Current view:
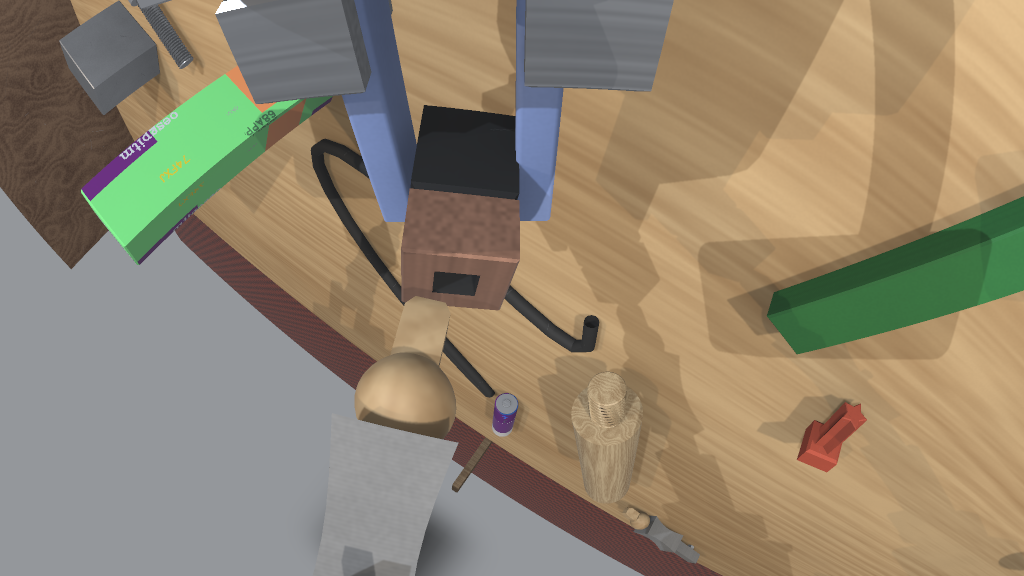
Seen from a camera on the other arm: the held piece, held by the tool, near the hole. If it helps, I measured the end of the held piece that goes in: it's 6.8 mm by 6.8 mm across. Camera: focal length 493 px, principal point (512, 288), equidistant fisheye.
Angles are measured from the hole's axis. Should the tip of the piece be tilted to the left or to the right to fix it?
The tip should be tilted to the left.
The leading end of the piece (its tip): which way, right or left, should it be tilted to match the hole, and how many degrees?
Left, 8.6°
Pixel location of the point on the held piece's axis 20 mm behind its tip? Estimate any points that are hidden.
(398, 431)
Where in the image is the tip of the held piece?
(429, 306)
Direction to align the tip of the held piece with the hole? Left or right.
right
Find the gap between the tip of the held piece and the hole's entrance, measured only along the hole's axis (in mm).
4
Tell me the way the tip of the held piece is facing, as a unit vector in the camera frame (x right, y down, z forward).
[0.14, -0.82, 0.55]
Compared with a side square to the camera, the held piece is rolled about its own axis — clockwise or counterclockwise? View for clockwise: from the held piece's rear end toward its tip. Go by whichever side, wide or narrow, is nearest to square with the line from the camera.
counterclockwise
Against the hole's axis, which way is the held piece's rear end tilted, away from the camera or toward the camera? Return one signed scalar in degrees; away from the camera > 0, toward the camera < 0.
-4.5
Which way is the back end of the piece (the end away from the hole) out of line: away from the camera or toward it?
Toward it
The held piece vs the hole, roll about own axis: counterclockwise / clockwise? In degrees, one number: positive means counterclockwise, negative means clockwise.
0.0
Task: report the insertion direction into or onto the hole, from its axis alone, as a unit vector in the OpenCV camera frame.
[0.00, -0.88, 0.47]
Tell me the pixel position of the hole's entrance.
(455, 284)
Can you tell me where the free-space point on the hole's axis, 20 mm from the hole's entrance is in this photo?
(448, 409)
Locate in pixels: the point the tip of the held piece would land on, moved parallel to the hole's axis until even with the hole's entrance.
(431, 282)
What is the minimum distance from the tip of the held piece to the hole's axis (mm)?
4
